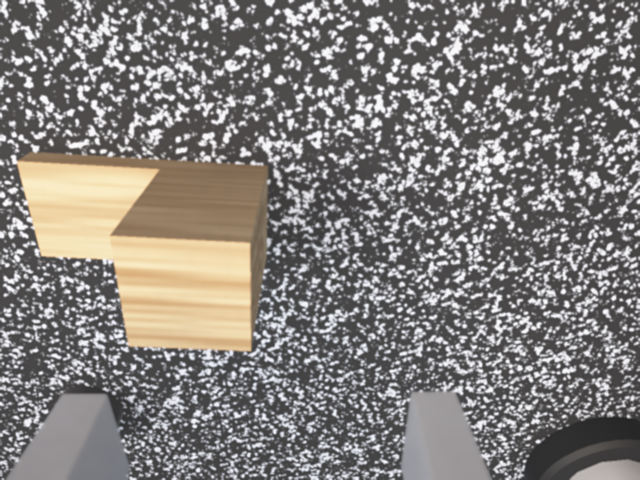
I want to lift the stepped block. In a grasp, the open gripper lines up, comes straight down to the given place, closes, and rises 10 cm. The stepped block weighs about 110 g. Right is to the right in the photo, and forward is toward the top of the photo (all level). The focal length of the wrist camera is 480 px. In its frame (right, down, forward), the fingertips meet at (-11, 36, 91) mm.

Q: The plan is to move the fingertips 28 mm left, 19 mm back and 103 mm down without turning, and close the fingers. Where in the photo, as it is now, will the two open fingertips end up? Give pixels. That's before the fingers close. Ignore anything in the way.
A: (151, 243) and (288, 243)

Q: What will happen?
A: A finger hits the stepped block on the way in.

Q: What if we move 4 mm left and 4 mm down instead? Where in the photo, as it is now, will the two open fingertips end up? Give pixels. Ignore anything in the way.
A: (104, 415) and (380, 413)
